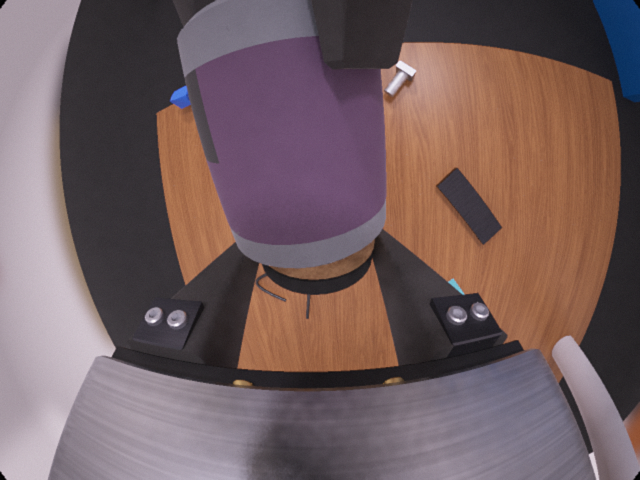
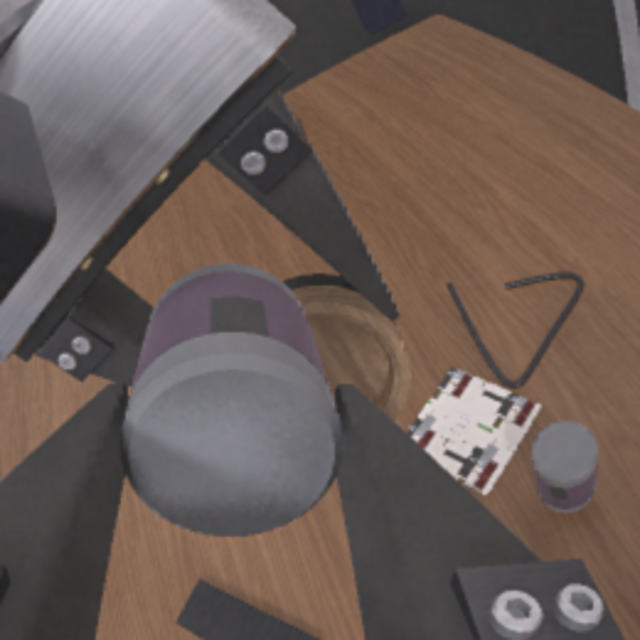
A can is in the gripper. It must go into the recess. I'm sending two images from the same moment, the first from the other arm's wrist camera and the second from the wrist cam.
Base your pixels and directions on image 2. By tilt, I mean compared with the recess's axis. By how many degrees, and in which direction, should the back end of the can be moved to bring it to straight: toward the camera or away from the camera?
3°, away from the camera
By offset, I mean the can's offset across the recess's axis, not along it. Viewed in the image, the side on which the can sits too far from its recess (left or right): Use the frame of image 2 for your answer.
Left
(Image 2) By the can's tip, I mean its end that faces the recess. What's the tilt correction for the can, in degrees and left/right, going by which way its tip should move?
5° right
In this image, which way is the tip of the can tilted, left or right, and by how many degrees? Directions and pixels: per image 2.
Left, 5 degrees
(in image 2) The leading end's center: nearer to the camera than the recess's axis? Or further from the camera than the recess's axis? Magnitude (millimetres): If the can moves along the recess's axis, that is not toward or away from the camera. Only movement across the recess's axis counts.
nearer, 27.2 mm
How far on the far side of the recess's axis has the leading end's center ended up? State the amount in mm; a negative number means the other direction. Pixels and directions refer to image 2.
-27.2
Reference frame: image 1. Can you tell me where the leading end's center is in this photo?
(309, 221)
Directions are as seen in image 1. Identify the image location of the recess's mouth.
(314, 213)
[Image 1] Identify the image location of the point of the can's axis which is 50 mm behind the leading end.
(275, 30)
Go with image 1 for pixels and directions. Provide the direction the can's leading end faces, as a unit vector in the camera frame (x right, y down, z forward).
[0.13, 0.80, 0.59]
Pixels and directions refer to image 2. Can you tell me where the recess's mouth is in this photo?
(321, 385)
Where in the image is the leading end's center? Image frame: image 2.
(228, 337)
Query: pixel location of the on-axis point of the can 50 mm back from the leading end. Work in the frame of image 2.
(231, 448)
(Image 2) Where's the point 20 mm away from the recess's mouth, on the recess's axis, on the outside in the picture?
(324, 422)
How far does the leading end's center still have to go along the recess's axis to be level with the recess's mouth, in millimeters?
21.1 mm
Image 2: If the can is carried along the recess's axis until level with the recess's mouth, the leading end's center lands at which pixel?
(234, 304)
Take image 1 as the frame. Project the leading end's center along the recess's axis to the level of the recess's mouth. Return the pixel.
(312, 274)
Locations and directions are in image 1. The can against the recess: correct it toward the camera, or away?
away
